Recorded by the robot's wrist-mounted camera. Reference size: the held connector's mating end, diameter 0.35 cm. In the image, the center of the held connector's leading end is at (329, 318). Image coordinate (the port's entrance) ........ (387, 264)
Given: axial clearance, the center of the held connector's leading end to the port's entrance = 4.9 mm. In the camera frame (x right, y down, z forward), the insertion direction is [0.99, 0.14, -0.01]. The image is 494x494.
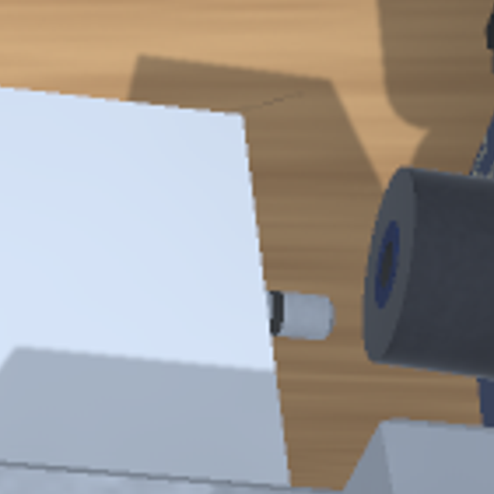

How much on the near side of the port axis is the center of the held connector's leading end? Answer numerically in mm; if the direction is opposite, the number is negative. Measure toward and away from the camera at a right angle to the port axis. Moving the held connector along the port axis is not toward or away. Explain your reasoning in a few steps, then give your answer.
Leading end at (329, 318), port at (387, 264)
Gap along the axis ≈ 4.9 mm
Pushed straight in, it lands at (392, 327)
Its miss has a component of 14.5 px to the near side
Scale that way ≈ 2.75 px/mm
Offset = 14.5 / 2.75 = 5.3 mm
Answer: 5.3

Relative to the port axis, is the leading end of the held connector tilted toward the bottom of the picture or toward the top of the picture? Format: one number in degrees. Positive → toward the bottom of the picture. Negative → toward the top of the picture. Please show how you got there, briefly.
Leading end at (329, 318)
10 mm back along its center line: (205, 306)
If it were straight, that would be at (203, 301)
The difference has a component of 4.4 px toward the bottom of the picture
At about 12.78 px/mm, that's 4.4 / 12.78 = 0.3 mm
Its tail end leans asin(0.3 / 10) = 2° that way, so its leading end points toward the top of the picture
Answer: -2
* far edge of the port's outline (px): (381, 264)
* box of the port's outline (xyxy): [380, 241, 393, 288]
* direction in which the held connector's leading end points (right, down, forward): [0.99, 0.10, 0.11]
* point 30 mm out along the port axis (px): (25, 214)
